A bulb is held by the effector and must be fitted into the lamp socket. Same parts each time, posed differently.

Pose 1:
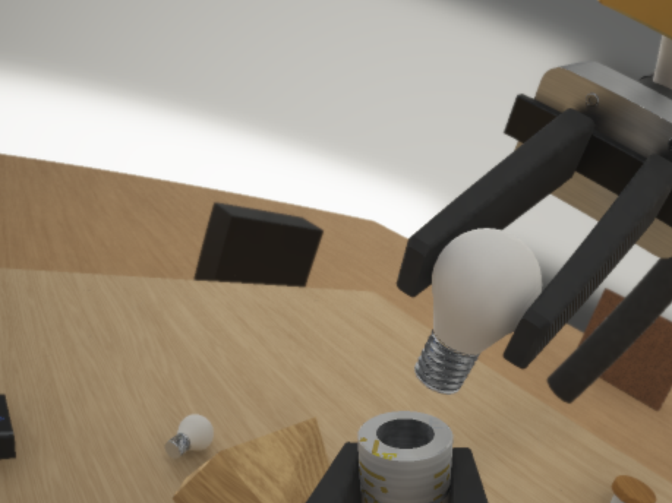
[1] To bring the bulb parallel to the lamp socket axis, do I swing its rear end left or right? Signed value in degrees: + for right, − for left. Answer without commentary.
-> -21
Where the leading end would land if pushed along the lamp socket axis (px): [435, 424]

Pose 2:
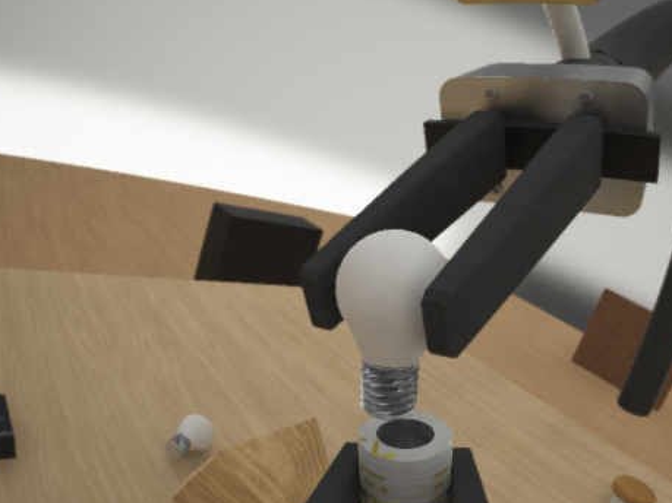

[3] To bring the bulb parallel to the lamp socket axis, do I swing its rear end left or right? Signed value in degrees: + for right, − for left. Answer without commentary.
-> -3
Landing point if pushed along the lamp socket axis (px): [388, 447]

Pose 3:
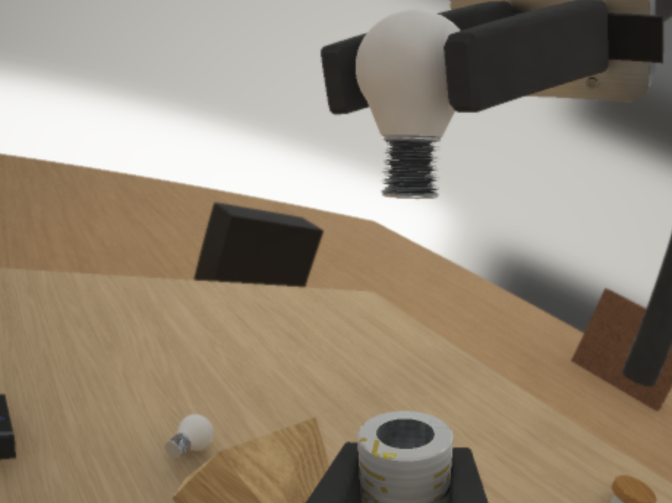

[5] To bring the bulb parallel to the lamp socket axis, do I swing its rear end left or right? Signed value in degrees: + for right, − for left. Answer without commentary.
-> 0
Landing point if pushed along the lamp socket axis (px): [405, 433]

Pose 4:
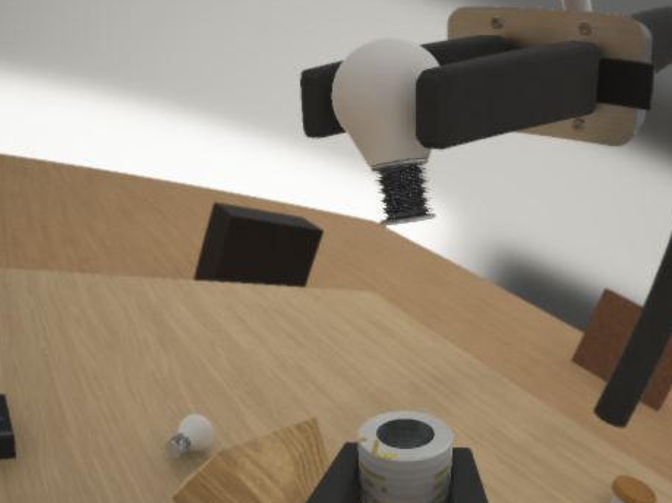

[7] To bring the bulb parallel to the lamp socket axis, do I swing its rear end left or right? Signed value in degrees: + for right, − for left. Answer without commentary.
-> 10
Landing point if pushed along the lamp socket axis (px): [404, 434]

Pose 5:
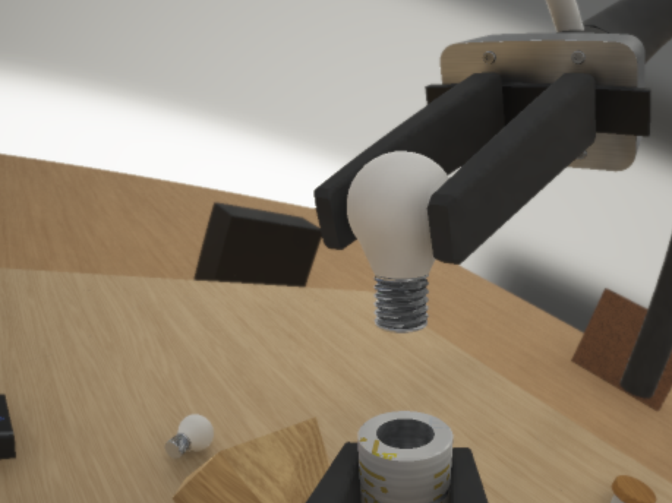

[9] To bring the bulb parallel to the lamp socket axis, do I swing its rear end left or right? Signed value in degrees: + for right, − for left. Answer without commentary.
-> 1
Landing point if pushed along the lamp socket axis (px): [400, 422]

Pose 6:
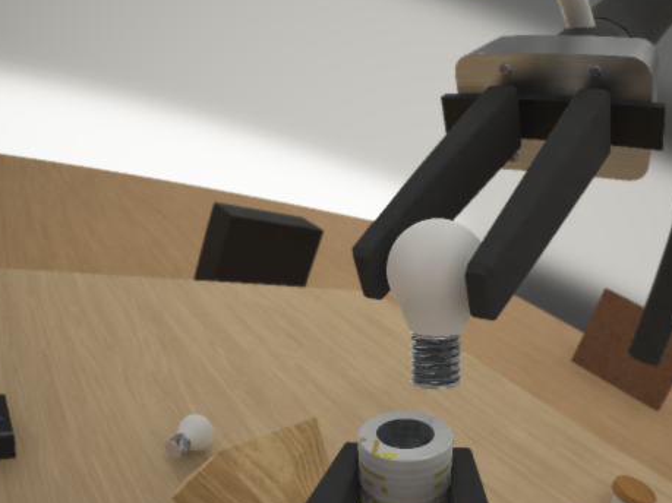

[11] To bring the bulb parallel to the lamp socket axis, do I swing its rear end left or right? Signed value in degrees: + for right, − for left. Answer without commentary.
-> 0
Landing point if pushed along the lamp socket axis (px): [433, 423]

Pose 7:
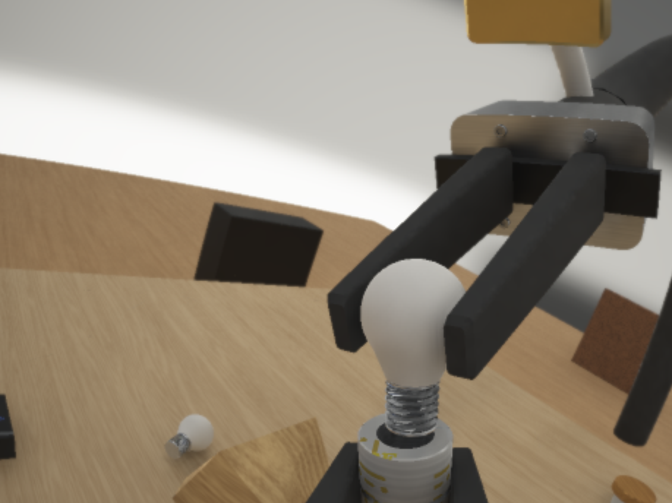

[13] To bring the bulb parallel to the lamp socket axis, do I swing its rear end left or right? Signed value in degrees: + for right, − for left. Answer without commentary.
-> -1
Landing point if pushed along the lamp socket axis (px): [410, 437]

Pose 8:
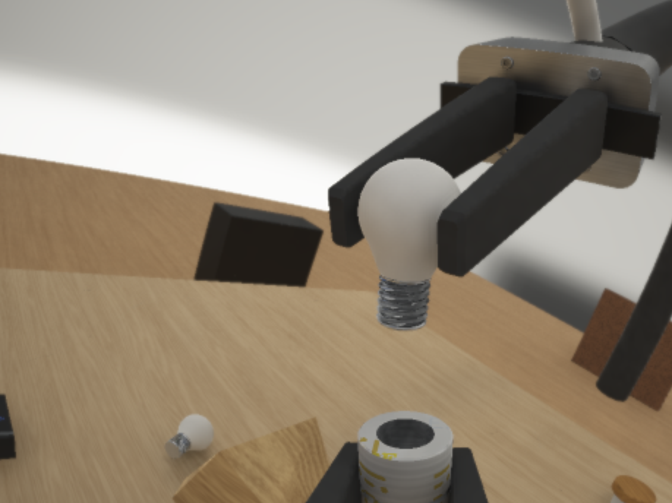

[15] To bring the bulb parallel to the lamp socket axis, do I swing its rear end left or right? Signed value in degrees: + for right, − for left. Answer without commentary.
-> -4
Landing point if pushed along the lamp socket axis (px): [400, 410]
